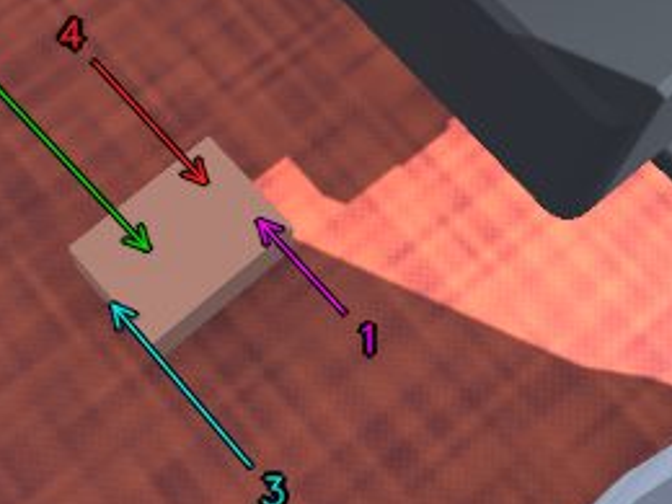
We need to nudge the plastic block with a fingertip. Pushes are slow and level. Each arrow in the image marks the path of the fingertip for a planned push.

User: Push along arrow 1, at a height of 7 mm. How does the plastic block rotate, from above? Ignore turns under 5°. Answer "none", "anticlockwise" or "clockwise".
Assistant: anticlockwise
